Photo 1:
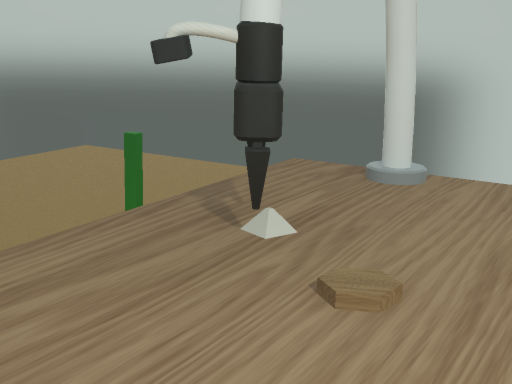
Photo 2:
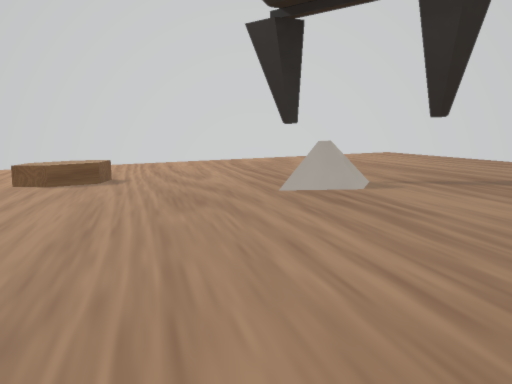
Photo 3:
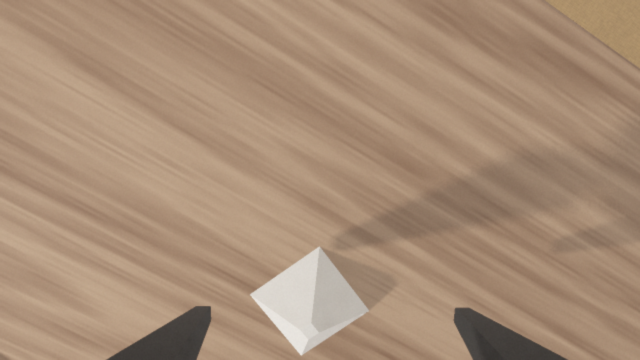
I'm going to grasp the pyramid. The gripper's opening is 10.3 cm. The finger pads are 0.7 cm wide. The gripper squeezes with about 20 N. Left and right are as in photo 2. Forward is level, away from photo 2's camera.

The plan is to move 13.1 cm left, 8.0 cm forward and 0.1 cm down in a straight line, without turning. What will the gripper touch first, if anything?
Nothing
